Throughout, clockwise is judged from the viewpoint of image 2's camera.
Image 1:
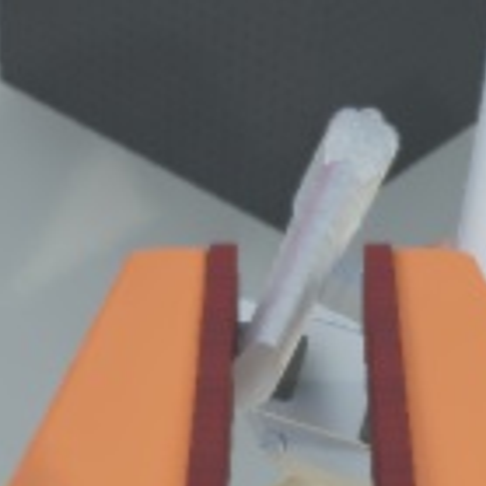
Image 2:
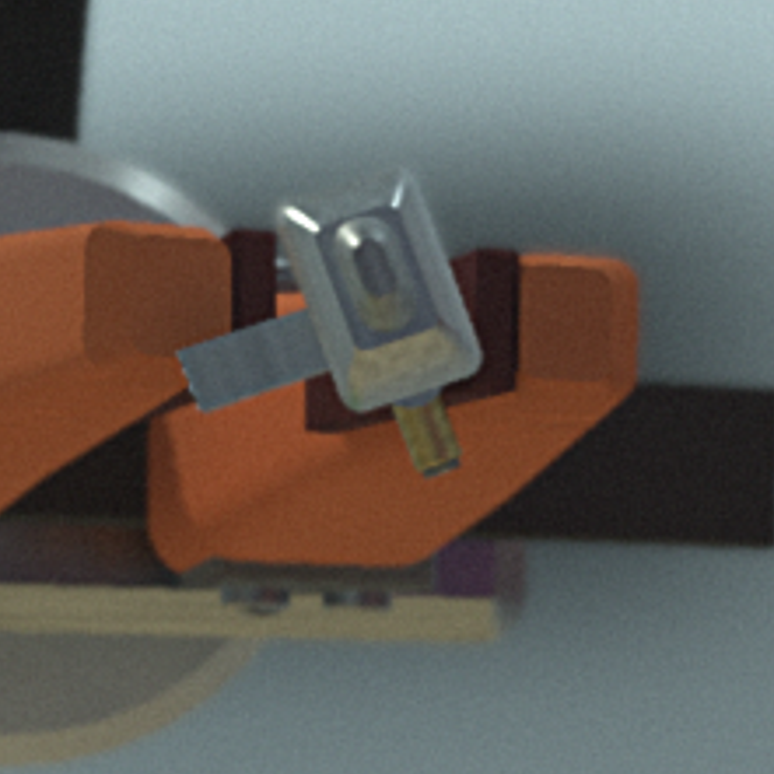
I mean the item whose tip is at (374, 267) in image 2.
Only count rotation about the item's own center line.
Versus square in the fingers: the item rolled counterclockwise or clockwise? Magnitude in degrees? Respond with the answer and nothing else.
counterclockwise, 22°
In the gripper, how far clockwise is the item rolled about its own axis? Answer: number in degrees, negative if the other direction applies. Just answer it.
-22
